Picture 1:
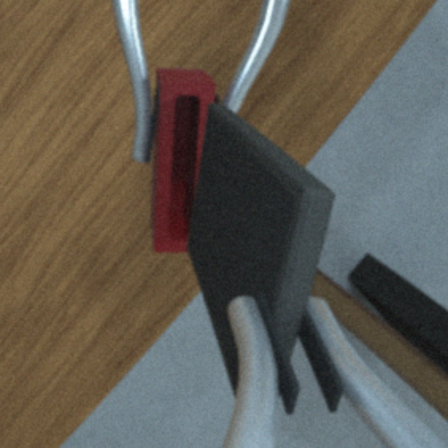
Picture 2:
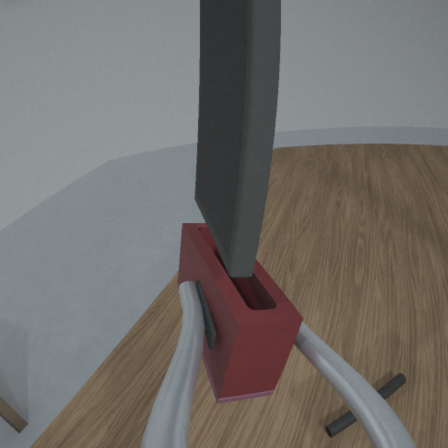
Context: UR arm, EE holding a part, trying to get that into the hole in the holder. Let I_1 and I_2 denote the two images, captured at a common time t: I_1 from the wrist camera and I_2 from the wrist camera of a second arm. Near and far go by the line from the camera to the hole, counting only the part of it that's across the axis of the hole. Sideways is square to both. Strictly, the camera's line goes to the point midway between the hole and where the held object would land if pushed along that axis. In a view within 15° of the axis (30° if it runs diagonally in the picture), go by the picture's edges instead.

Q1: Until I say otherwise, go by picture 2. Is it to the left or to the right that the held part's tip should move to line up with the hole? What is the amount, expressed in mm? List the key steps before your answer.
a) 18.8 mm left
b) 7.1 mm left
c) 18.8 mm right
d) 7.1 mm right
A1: Leading end at [217, 231], hole at [230, 259]
Gap along the axis ≈ 13.6 mm
Pushed straight in, it lands at [213, 261]
Its miss has a component of 16.7 px to the left
Scale that way ≈ 2.34 px/mm
Offset = 16.7 / 2.34 = 7.1 mm
=> d

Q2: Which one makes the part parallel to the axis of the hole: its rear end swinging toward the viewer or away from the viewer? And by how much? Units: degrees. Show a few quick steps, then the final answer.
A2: If it were straight, the part would be seen about 69° from end-on
It's seen about 65° from end-on
Its rear end leans 69 - 65 = 4° toward the viewer, so its leading end points away from the viewer
=> away, 4°

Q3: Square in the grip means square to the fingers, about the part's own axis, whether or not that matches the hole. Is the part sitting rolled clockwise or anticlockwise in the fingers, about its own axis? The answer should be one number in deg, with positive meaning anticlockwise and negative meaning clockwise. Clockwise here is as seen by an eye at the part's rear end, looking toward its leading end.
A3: -5

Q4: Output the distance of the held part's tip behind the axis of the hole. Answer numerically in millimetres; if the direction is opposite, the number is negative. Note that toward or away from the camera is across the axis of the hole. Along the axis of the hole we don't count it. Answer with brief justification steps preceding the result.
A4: Picture 2: leading end at [217, 231], hole at [230, 259]
Picture 1: leading end at [205, 178], hole at [183, 171]
Let g be the gap along the axis, d the offset away from picture 2's camera, and s the offset to the right in picture 2
s ≈ -7.1 mm
In picture 2 it looks 10.2 mm out along the axis: 0.9 g + 0.44 d + 0.01 s = 10.2
In picture 1 it looks 8.3 mm across the axis (right is positive): -0.67 d - 0.74 s = 8.3
Solving: g = 13.6 mm, d = -4.5 mm
=> -4.5

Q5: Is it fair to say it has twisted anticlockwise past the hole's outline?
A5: No

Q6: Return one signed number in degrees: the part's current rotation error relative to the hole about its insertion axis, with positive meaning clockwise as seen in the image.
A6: 5
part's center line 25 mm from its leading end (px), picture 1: [215, 196]
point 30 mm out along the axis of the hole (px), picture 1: [190, 194]
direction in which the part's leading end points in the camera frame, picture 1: [-0.01, -0.45, 0.89]
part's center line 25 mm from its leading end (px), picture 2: [223, 170]
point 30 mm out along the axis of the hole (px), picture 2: [240, 191]
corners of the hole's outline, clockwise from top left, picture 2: [196, 227], [217, 227], [279, 308], [249, 311]
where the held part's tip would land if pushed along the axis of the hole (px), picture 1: [201, 169]

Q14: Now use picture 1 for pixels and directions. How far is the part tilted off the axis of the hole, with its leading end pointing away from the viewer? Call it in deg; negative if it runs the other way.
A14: +2

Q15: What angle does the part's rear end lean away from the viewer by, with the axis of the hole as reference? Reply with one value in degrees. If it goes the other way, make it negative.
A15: -2
